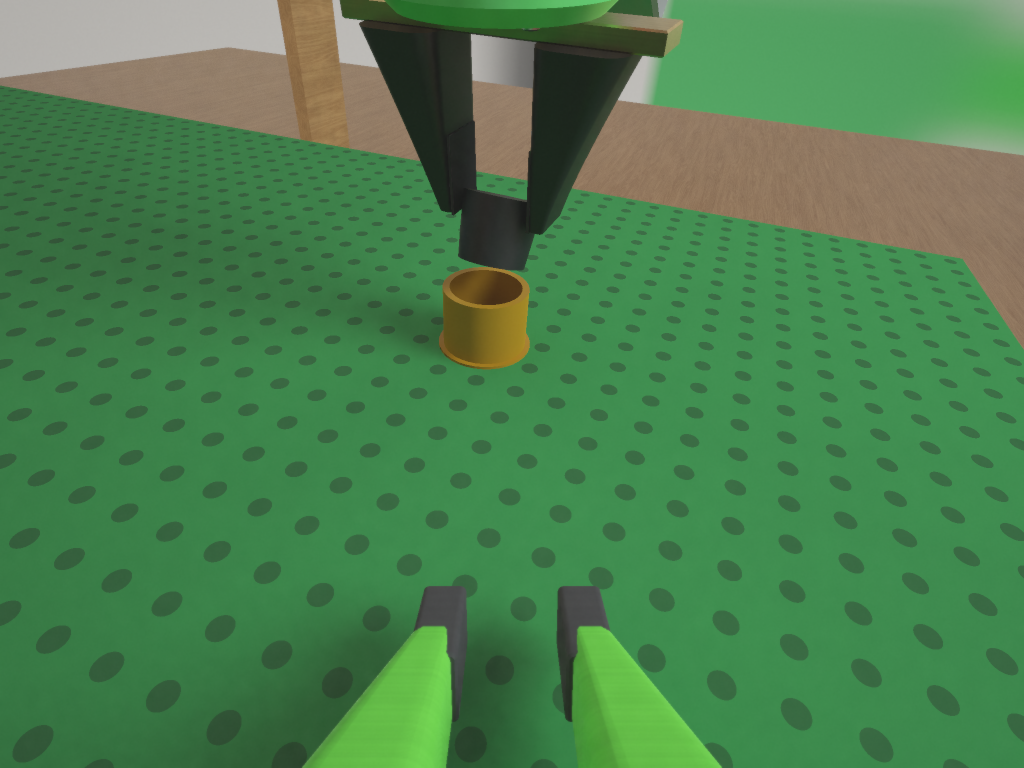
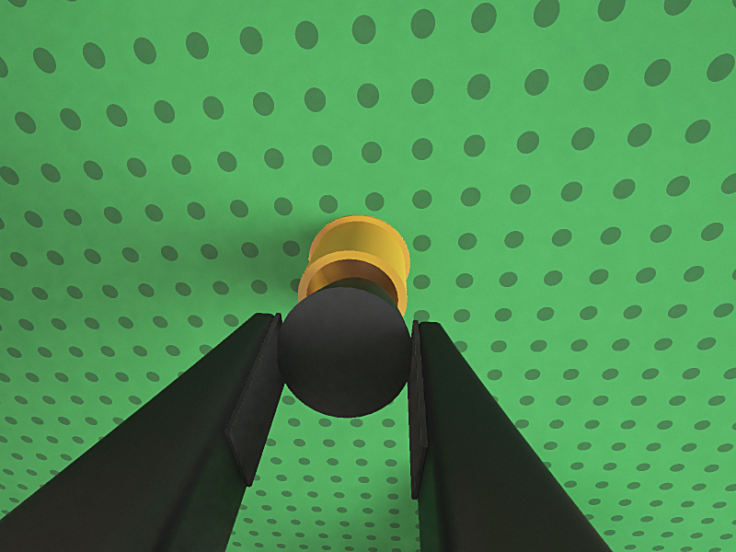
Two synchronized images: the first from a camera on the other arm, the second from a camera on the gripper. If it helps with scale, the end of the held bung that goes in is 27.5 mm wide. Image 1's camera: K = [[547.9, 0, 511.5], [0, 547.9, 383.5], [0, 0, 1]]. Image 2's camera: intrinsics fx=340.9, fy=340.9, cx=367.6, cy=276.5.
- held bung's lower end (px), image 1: (491, 262)
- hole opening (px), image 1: (486, 286)
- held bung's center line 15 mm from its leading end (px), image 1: (498, 221)
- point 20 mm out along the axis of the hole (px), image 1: (487, 237)
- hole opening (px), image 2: (352, 300)
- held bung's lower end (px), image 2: (354, 321)
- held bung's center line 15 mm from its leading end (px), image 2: (348, 340)
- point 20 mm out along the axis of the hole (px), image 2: (343, 342)
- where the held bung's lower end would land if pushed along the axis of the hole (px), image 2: (357, 300)
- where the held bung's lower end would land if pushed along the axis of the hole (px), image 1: (490, 287)
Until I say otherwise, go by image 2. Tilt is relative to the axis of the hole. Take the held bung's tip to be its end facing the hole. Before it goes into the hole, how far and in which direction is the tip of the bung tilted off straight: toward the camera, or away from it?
19.1° away from the camera
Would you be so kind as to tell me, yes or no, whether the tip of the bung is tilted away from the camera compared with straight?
Yes
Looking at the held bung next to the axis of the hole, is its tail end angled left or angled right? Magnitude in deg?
left, 2.8 degrees
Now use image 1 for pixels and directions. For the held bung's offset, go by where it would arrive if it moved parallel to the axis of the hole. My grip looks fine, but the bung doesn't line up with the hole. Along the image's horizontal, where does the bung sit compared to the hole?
To the right of it.
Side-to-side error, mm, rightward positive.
1.6 mm
